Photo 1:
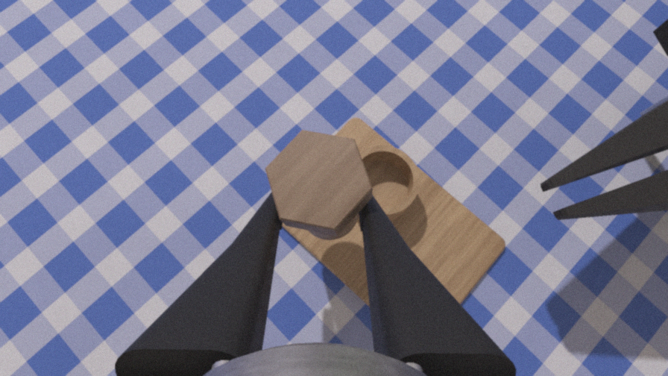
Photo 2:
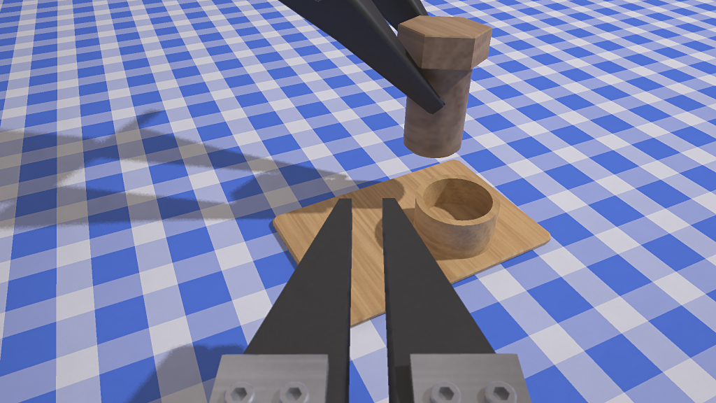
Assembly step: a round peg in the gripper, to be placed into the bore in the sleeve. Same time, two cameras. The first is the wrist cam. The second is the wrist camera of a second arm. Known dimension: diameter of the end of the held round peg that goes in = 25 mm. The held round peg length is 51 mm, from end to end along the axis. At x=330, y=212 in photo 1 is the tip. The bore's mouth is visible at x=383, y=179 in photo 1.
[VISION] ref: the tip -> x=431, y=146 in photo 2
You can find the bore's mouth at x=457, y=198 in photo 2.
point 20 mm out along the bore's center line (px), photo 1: x=390, y=165
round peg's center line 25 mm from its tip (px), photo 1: x=325, y=198
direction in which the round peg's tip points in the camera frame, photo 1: [0.07, 0.27, 0.96]
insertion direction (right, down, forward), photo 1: [-0.03, 0.27, 0.96]
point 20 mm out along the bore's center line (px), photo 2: x=463, y=155
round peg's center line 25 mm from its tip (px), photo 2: x=437, y=91
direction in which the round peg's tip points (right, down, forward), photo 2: [-0.03, 0.84, 0.54]
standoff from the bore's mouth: 6.0 mm
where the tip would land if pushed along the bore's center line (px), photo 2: x=430, y=158
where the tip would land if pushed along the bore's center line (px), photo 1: x=329, y=215
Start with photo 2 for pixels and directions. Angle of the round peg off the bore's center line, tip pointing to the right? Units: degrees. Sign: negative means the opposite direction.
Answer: -1
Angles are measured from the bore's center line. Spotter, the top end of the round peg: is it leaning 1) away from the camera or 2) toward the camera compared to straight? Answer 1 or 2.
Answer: 1
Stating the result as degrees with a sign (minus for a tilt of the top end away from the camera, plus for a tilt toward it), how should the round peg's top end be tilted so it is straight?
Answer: +6°
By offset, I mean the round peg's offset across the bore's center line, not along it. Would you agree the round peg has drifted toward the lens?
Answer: No
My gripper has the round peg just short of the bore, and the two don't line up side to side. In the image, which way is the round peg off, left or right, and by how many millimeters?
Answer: Left, 13.1 mm
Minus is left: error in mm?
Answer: -13.1 mm
